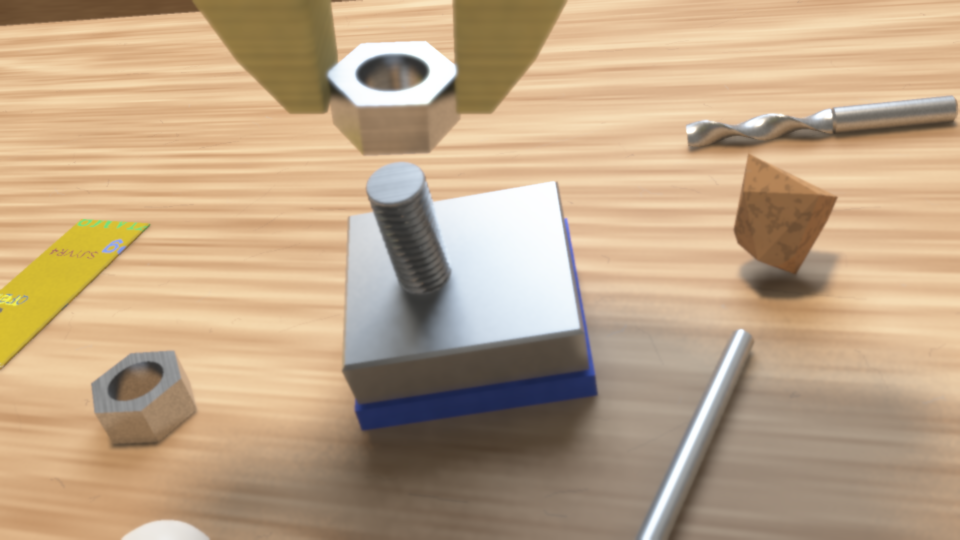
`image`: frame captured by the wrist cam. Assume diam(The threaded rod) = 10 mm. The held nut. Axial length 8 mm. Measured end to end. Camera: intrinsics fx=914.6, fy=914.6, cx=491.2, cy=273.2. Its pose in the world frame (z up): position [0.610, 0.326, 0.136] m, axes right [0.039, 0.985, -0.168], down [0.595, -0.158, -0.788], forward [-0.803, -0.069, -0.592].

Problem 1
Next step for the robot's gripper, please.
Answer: Tilt the held nut's rear end 10.2 deg left and 3.5 deg to the near side, pivoting on its leading end. Move the held nut 3.0 mm left and 2.4 mm to the far side. Then push it straight on.
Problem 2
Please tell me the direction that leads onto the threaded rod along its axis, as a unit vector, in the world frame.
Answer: [-0.22, 0.00, -0.98]
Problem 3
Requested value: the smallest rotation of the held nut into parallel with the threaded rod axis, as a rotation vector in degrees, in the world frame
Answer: [9, 5, -2]
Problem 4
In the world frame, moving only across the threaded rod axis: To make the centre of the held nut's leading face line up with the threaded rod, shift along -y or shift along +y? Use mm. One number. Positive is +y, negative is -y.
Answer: -3.4
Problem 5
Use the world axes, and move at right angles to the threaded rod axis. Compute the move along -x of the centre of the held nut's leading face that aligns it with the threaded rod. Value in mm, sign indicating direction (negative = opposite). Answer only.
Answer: 1.7
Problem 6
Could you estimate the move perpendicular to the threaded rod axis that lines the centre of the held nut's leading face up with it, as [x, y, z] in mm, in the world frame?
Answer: [-1.7, -3.4, 0.4]
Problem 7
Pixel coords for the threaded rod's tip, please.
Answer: [394, 181]
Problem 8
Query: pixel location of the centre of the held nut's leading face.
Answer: [397, 123]
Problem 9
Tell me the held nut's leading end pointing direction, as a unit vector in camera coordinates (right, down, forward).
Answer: [0.00, 0.72, 0.69]
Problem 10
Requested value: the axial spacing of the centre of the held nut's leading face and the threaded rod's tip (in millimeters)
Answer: 12.9 mm
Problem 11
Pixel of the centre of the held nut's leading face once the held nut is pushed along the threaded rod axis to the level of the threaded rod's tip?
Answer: [416, 186]
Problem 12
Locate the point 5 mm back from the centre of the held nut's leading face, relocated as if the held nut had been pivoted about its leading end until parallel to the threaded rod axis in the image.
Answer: [389, 96]
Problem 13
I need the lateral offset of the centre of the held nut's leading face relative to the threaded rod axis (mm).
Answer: 3.9 mm
